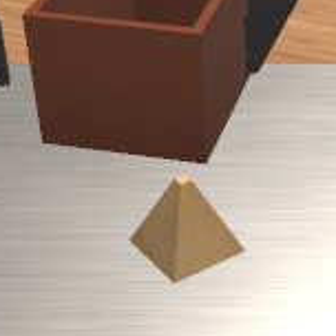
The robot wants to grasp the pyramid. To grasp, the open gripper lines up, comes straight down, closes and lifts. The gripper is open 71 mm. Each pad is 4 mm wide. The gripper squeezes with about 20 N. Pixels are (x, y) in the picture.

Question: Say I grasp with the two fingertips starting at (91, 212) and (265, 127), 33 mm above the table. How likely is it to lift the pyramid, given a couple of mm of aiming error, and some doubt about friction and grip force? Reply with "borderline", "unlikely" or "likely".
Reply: unlikely
